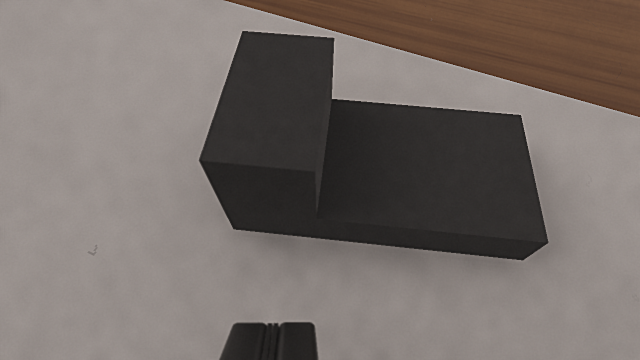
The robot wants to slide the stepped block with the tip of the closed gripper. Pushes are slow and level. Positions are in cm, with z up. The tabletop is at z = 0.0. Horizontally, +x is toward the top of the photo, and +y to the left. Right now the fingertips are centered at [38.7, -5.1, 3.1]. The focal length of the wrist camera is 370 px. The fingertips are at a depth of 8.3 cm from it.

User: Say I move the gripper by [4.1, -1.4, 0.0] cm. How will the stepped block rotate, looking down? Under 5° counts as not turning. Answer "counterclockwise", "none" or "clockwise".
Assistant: none
